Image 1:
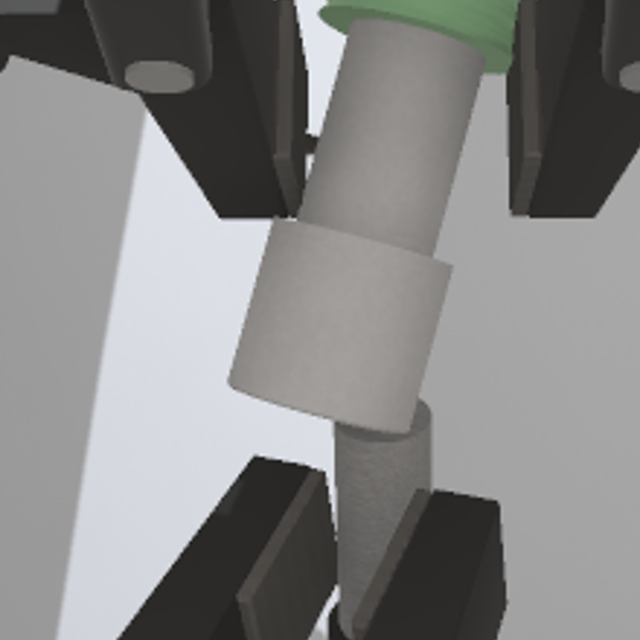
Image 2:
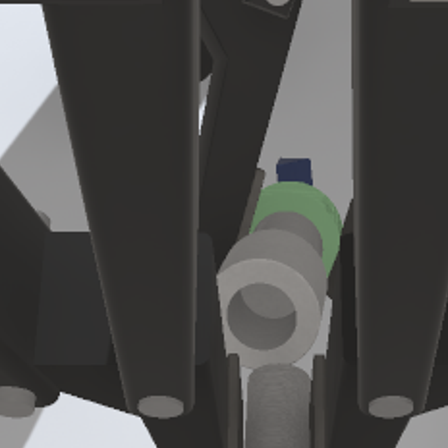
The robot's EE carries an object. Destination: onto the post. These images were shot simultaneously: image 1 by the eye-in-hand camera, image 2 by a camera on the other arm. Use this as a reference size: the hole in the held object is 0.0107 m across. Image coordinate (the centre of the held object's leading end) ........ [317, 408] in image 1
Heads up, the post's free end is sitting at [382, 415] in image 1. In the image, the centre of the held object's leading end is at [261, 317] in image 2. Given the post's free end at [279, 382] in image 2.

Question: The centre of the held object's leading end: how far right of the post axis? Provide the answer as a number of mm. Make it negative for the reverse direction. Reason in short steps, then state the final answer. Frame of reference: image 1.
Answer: Leading end at [317, 408], post at [382, 415]
Gap along the axis ≈ 5.5 mm
Pushed straight on, it lands at [319, 457]
Its miss has a component of 63.9 px left
Scale that way ≈ 10.14 px/mm
Offset = 63.9 / 10.14 = 6.3 mm
=> -6.3
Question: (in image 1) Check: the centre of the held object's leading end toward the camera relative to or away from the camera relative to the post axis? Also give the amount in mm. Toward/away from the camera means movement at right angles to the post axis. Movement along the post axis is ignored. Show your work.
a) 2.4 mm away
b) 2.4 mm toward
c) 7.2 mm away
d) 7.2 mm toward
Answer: Image 1: leading end at [317, 408], post at [382, 415]
Image 2: leading end at [261, 317], post at [279, 382]
Let g be the gap along the axis, d the offset away from image 1's camera, and s the offset to the right in image 1
s ≈ -6.3 mm
In image 1 it looks 0.7 mm out along the axis: 0.85 g + 0.53 d + 0.01 s = 0.7
In image 2 it looks 9.6 mm out along the axis: 0.83 g - 0.52 d - 0.22 s = 9.6
Solving: g = 5.4 mm, d = -7.2 mm
=> d
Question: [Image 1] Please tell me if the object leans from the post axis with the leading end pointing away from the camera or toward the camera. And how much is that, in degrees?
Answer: 27 degrees toward
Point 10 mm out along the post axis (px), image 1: [381, 328]
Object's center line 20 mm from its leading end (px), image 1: [373, 205]
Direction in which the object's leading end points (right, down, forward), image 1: [-0.26, 0.96, -0.08]
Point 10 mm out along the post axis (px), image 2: [281, 330]
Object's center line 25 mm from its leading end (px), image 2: [279, 266]
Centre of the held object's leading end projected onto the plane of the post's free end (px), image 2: [260, 346]
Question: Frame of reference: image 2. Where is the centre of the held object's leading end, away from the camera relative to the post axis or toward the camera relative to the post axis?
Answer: Toward
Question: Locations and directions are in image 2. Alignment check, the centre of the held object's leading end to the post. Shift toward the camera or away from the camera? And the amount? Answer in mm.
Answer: 9.1 mm away
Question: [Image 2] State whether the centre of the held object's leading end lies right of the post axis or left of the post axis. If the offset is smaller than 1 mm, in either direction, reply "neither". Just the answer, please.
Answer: Left
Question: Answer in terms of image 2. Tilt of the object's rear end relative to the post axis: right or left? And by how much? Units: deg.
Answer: 6 degrees right
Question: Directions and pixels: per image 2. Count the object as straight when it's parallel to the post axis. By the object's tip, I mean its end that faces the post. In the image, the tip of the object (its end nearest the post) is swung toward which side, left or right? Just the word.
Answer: left
